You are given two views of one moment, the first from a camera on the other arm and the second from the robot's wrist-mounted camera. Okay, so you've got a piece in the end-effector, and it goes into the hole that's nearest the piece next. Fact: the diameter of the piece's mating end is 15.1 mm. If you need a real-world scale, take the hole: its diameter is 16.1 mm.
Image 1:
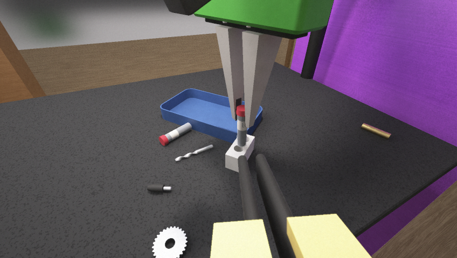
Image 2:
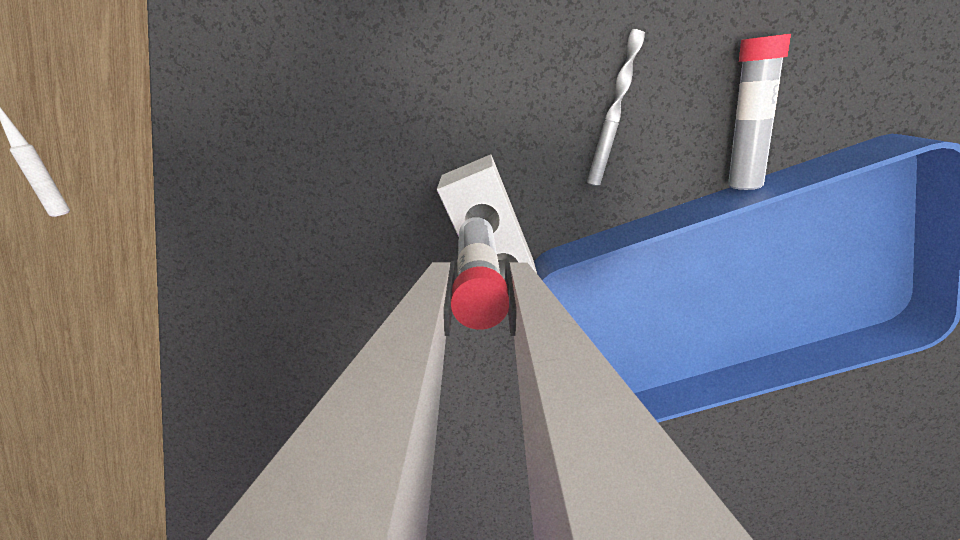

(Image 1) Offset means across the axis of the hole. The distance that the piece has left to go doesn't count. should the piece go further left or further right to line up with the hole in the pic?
further left
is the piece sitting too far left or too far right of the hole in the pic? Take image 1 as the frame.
too far right
